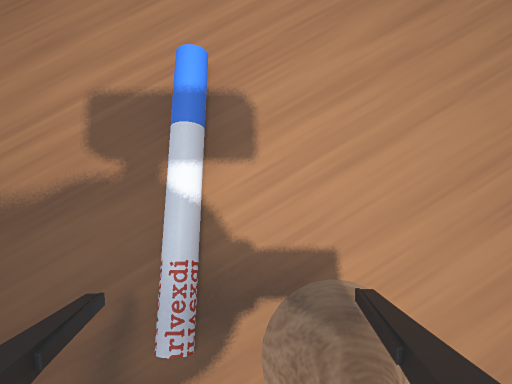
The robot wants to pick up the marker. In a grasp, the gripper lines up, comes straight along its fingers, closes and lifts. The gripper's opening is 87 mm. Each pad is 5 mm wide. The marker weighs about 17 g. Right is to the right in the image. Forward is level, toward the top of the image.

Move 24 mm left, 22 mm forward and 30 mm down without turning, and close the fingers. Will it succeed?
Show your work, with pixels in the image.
Open fingertips: (87, 239) and (278, 236)
Their height above the table: 6 mm
Way in: clear.
The fingers overlap it by 11 mm from their tips.
Width at the pads: 15 mm
Once gripped, the pads press on it head-on.
Weight: about 17 g
Center of mass: (184, 188)
The pads can hold that.
Answer: Yes.

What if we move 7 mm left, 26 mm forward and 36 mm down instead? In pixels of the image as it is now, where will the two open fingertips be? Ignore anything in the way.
(130, 233) and (314, 230)

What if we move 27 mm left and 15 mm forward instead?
(33, 253) and (275, 249)

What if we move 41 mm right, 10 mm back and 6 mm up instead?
(218, 331) and (487, 327)

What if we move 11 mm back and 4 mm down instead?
(107, 328) and (353, 324)
